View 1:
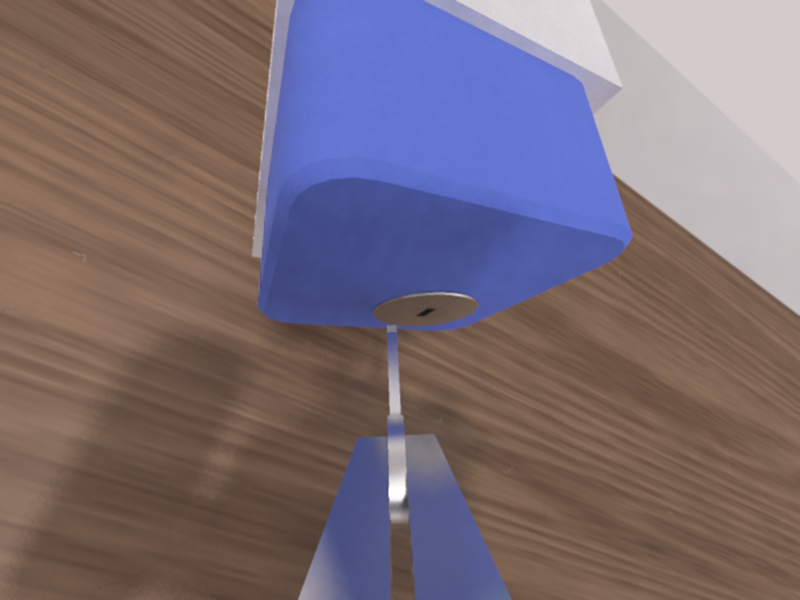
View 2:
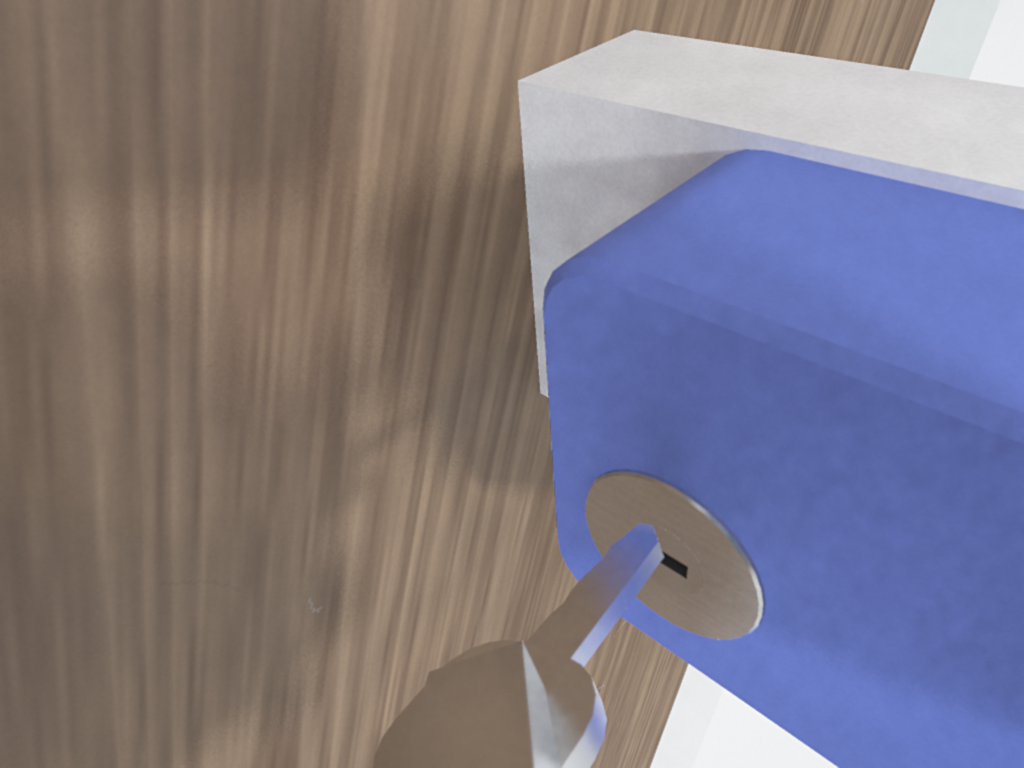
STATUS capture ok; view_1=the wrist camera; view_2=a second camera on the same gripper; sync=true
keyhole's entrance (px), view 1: (425, 312)
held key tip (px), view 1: (391, 326)
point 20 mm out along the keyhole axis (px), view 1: (431, 381)
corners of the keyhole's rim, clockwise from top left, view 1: (414, 316), (427, 308), (436, 308), (423, 316)
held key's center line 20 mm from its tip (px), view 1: (394, 400)
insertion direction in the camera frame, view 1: [-0.06, -0.94, 0.33]
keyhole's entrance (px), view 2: (664, 558)
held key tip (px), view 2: (648, 531)
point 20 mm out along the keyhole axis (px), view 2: (581, 652)
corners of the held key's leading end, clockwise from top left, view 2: (639, 523), (652, 525), (658, 540), (644, 537)
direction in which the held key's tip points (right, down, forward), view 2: [0.60, -0.50, 0.62]
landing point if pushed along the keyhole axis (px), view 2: (668, 509)
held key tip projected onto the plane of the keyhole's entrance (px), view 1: (390, 309)

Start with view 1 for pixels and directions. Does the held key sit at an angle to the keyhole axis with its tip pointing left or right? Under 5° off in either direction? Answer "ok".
ok

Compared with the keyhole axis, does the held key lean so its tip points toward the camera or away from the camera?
away

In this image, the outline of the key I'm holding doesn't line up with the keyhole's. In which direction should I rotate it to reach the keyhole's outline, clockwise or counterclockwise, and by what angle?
Clockwise, 24°.

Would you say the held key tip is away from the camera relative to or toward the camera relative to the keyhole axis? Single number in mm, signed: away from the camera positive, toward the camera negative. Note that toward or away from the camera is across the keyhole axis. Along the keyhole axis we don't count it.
-5.0
